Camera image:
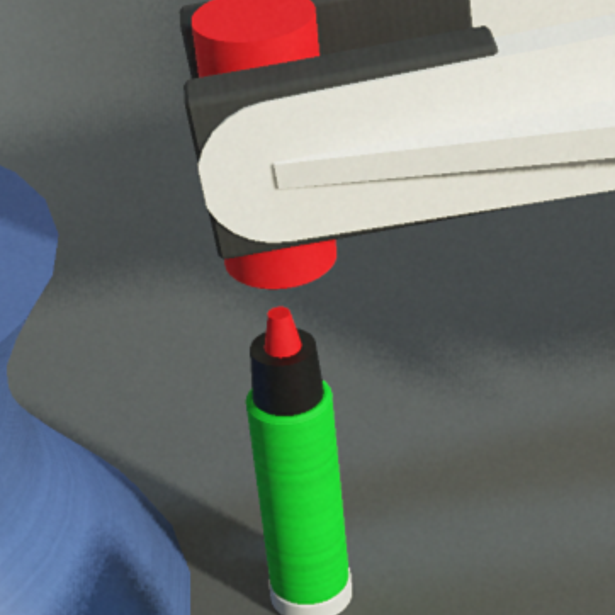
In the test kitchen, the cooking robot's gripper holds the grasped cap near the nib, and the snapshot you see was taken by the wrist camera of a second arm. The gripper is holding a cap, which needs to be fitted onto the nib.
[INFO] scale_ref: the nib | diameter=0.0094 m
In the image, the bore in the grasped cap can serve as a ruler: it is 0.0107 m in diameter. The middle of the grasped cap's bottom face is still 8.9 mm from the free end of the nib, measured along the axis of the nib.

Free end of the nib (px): [278, 313]
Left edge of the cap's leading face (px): [225, 265]
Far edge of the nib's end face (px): [278, 306]
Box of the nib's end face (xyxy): [267, 306, 290, 319]
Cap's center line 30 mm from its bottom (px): [254, 27]
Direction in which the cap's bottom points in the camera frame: [0.09, 0.79, 0.61]
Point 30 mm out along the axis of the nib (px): [253, 95]
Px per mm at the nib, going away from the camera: 4.5
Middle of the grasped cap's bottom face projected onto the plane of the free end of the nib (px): [287, 320]

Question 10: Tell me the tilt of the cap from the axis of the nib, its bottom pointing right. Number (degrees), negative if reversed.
0

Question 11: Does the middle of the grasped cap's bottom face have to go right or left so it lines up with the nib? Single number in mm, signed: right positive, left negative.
-1

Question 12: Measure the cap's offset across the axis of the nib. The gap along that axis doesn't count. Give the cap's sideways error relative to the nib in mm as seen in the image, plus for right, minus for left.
+1 mm

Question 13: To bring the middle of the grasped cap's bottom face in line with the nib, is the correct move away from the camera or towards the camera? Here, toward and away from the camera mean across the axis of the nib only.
Away

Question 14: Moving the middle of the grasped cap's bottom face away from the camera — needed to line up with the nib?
Yes
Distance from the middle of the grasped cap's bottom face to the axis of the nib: 2 mm
